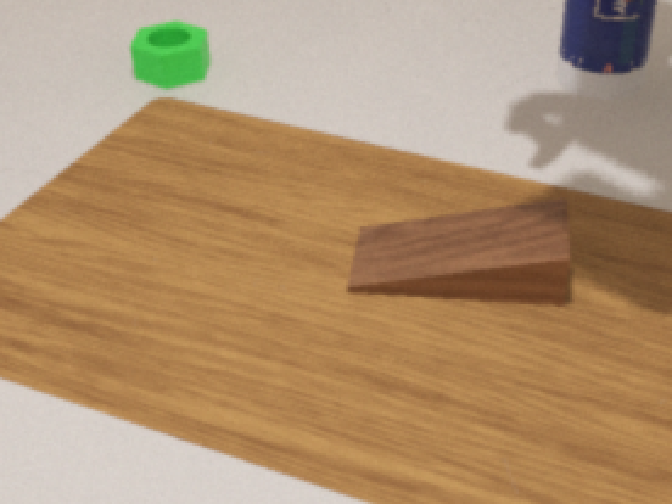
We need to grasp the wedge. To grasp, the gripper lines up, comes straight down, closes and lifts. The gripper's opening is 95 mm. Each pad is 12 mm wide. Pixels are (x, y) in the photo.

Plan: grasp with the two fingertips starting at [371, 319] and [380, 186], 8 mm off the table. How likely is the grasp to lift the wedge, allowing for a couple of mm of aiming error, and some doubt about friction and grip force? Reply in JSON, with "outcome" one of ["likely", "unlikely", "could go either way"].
{"outcome": "unlikely"}
